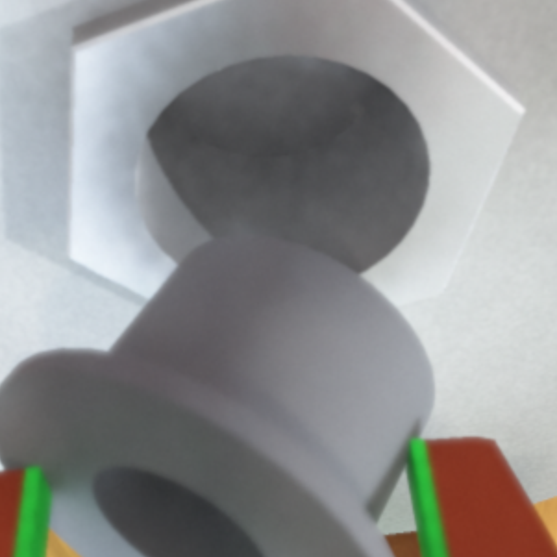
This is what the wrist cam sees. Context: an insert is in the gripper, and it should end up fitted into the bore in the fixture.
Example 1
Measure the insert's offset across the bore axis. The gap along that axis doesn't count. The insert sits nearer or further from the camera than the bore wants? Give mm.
Further, 7 mm.
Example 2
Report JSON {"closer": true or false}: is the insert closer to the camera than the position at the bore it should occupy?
{"closer": false}
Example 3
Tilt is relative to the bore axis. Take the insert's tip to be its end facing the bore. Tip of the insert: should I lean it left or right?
Left.
